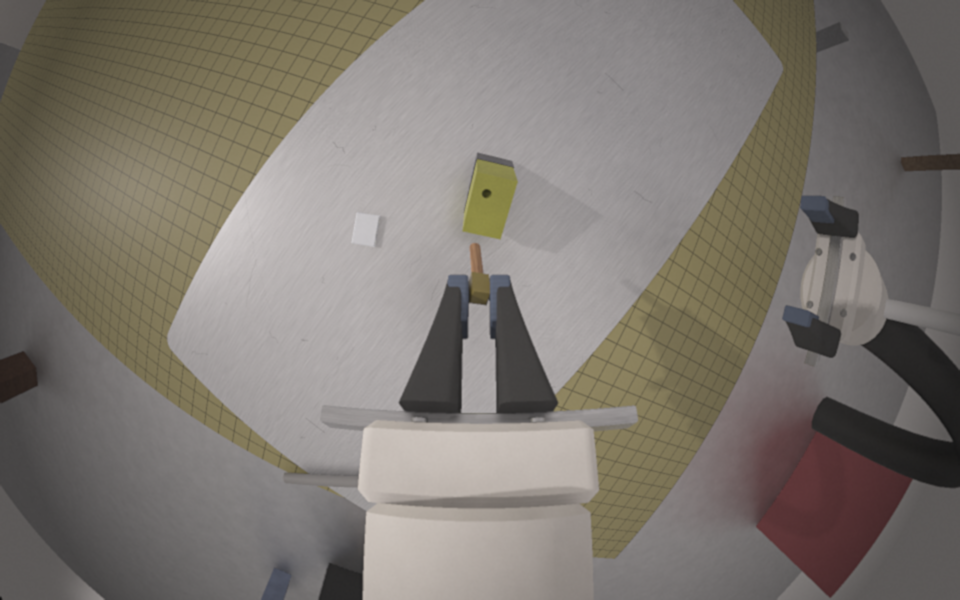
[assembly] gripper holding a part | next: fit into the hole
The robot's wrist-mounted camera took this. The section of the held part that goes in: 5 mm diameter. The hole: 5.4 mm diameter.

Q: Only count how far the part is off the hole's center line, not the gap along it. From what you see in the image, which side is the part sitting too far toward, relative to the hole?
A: The left
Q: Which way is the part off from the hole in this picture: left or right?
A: left
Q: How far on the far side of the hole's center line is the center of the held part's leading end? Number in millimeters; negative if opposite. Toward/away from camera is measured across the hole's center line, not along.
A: 11
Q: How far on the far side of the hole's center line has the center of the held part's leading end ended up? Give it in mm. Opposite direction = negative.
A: 11
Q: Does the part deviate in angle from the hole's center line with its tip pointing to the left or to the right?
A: left
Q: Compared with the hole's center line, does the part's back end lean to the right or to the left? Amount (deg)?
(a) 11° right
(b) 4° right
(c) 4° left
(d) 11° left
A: b
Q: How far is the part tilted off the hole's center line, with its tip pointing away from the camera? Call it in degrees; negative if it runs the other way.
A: -5
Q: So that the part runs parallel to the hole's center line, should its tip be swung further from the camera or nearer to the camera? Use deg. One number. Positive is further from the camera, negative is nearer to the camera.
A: 5
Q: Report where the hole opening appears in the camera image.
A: x=486, y=193
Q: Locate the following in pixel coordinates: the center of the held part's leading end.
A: x=474, y=246
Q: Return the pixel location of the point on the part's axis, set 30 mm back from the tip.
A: x=479, y=289
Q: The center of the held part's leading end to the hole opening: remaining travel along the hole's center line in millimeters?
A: 40 mm
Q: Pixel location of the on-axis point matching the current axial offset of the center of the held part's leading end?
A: x=487, y=223
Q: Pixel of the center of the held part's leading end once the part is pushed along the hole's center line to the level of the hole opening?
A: x=476, y=213
